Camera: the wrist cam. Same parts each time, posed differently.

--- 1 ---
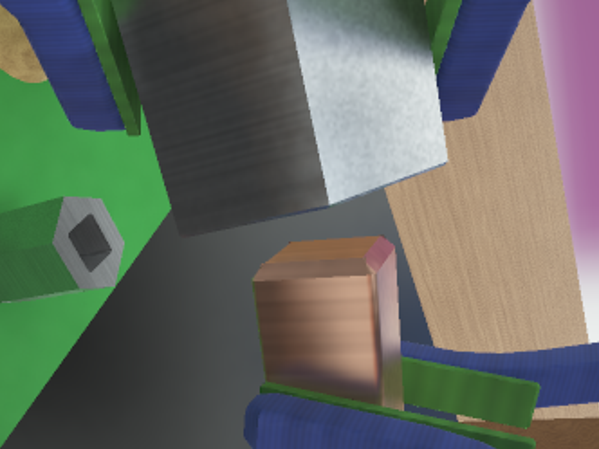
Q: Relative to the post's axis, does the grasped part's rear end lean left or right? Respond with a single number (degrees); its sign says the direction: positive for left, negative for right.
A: 7
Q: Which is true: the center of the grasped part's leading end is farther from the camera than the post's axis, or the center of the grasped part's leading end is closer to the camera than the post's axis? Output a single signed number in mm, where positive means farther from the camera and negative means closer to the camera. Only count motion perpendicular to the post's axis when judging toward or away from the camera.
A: 1.6
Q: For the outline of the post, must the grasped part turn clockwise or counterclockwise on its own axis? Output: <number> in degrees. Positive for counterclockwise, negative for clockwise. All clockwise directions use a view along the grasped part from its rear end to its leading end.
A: 5
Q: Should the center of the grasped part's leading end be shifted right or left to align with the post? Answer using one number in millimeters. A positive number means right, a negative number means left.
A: 1.8
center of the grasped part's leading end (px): [301, 196]
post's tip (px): [324, 249]
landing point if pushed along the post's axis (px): [306, 248]

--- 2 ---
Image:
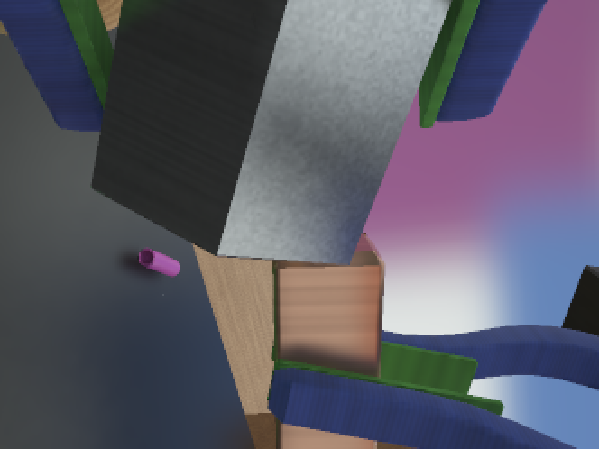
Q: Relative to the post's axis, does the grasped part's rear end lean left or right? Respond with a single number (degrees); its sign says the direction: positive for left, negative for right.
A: -18
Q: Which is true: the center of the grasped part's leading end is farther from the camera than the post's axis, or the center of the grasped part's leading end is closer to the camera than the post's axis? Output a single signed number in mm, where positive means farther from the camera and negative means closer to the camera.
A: -8.6
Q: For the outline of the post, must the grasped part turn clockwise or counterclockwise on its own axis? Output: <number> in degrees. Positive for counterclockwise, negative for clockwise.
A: 30
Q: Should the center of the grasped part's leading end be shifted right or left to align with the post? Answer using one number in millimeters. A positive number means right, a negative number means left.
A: 10.9
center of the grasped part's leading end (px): [227, 205]
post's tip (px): [326, 242]
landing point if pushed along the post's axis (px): [230, 261]

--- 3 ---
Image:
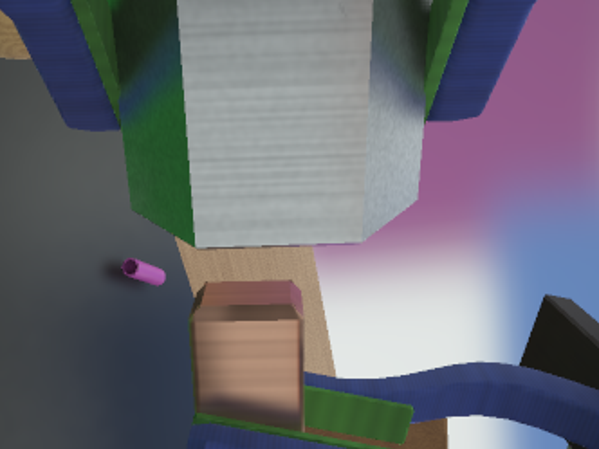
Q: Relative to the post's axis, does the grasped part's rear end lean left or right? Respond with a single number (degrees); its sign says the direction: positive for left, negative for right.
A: 0
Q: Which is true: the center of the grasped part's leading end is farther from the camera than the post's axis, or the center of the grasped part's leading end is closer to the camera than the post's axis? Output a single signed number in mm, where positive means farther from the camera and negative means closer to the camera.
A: -3.2
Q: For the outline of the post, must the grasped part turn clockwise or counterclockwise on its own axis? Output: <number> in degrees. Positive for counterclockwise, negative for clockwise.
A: -1
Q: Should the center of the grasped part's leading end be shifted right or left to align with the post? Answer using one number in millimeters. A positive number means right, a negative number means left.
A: -3.2
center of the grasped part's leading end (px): [274, 207]
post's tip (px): [247, 292]
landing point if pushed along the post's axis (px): [275, 299]

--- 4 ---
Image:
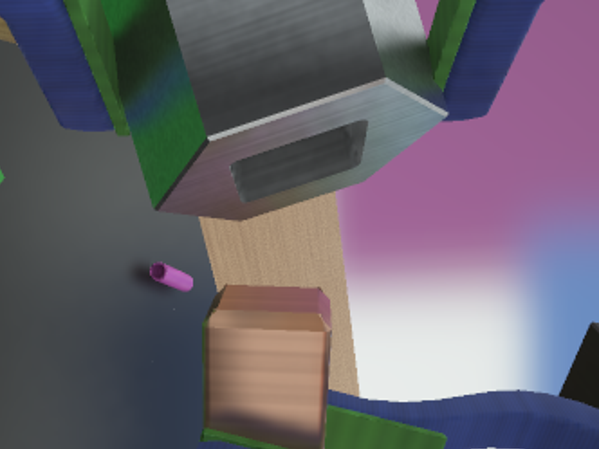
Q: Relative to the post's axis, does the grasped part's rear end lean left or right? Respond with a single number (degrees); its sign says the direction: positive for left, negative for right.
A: 18
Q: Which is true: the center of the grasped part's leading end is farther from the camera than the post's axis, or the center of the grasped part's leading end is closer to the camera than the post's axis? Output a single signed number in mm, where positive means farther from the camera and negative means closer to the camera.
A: 1.5
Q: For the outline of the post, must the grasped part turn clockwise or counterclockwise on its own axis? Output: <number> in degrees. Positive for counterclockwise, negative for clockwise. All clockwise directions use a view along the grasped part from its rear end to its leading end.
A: -3
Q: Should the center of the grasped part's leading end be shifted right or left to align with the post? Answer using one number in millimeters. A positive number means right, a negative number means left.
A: -2.5
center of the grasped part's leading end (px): [299, 164]
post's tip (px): [270, 298]
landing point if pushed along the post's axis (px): [294, 295]

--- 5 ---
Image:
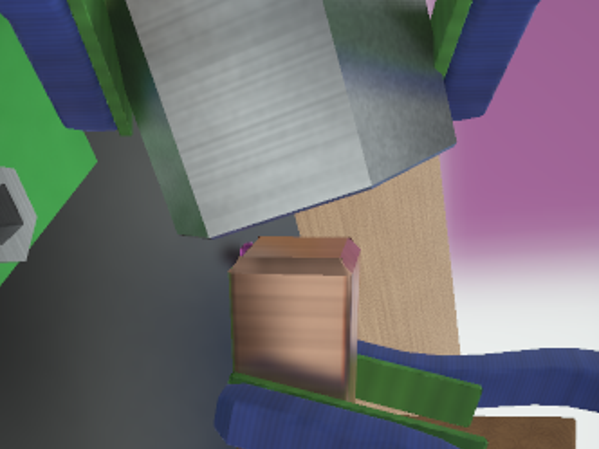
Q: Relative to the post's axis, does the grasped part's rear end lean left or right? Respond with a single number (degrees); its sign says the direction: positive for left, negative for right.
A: 17
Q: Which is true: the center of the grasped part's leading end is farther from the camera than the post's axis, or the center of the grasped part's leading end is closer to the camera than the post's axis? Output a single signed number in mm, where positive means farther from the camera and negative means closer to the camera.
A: -0.8
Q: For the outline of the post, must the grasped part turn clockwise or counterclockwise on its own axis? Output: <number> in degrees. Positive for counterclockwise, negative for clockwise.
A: 0
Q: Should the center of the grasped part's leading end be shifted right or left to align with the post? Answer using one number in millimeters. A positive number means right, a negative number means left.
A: -1.2
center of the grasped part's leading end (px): [309, 193]
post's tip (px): [297, 246]
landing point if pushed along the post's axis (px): [309, 248]

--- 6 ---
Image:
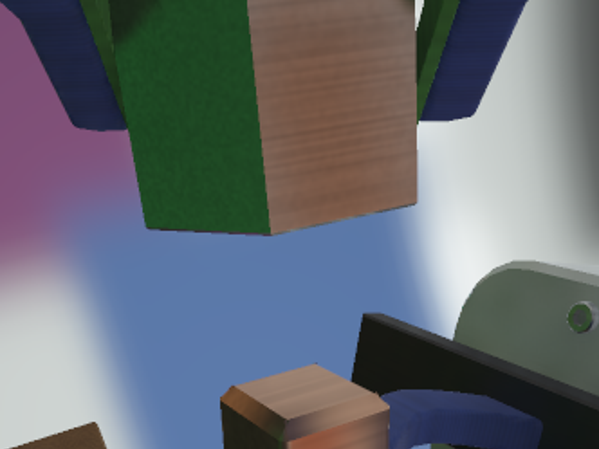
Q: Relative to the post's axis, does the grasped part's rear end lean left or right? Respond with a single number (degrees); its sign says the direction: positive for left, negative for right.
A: 3
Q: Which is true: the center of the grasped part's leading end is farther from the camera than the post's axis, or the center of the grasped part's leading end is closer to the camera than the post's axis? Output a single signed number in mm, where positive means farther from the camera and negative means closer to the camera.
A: 12.1
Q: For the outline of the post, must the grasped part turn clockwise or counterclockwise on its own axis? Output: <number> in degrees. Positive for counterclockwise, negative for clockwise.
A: 7
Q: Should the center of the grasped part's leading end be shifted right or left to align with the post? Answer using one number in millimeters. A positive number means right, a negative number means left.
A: 1.2
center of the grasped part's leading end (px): [284, 202]
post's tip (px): [302, 389]
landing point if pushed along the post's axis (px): [289, 347]

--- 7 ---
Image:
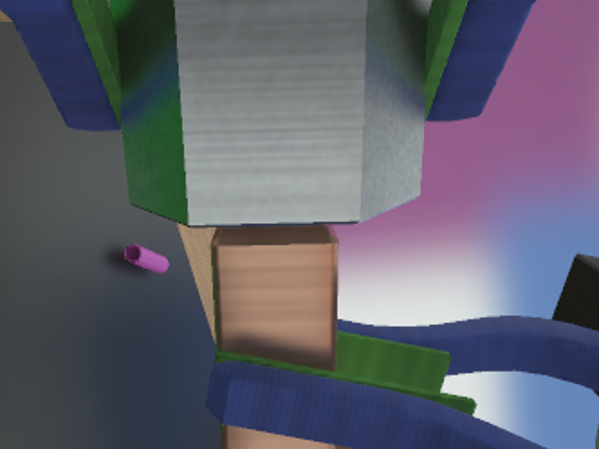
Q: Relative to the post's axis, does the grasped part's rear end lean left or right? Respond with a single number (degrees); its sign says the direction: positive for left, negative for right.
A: 0
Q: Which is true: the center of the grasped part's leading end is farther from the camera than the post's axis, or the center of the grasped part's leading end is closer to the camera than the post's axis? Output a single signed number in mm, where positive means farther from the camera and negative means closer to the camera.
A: 0.0
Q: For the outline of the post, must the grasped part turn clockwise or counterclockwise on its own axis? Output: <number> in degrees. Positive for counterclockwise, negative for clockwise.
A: 0
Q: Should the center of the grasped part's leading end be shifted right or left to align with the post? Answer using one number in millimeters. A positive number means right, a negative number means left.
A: 0.0
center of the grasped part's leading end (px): [273, 202]
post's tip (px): [274, 218]
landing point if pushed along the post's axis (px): [274, 218]

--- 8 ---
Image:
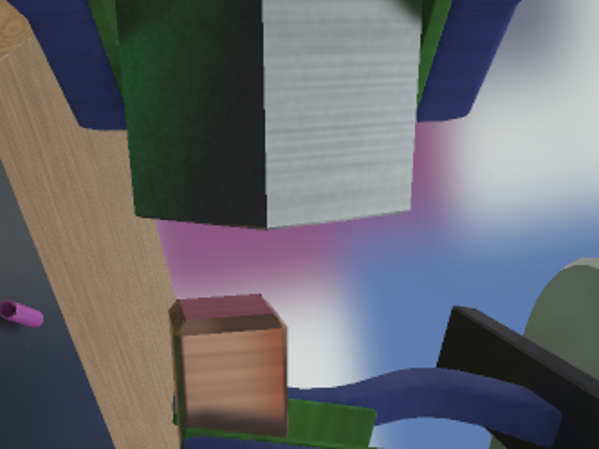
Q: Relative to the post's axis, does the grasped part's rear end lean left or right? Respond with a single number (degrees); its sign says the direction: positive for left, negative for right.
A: 0
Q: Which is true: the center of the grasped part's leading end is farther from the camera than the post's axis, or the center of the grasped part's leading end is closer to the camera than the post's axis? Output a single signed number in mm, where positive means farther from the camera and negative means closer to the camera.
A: -5.9
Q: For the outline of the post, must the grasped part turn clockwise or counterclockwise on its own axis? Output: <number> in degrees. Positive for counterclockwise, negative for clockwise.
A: -17
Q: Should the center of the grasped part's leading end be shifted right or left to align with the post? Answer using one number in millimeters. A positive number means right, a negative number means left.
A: -5.8
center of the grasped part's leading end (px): [273, 202]
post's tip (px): [224, 306]
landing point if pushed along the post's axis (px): [276, 317]
